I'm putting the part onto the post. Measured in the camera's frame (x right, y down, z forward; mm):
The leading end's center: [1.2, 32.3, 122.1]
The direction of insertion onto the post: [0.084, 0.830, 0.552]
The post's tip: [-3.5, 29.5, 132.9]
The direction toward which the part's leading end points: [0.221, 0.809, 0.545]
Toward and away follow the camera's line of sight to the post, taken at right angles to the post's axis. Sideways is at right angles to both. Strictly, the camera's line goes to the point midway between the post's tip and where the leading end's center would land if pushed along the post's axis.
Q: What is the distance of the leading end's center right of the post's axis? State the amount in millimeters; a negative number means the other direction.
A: 3.9
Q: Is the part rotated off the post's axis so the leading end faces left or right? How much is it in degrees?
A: Right, 8.0°
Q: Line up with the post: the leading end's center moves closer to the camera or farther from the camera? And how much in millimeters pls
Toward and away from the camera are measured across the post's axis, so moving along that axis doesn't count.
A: Farther, 11.0 mm
